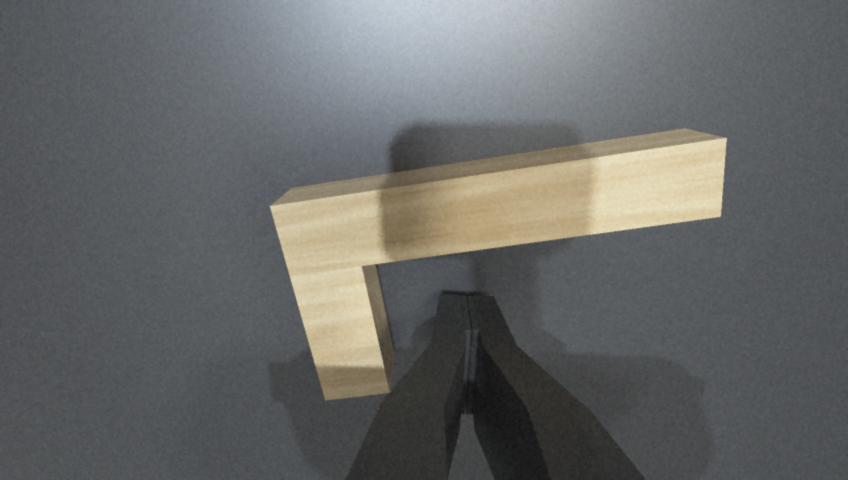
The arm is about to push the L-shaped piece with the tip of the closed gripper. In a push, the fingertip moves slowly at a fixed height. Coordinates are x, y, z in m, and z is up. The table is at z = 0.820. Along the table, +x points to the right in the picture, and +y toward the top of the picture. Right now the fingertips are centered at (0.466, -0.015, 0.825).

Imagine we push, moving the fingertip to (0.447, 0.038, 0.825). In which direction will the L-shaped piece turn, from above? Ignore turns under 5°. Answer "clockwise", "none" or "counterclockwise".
clockwise

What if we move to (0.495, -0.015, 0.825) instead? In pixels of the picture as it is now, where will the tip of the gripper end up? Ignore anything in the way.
(583, 335)
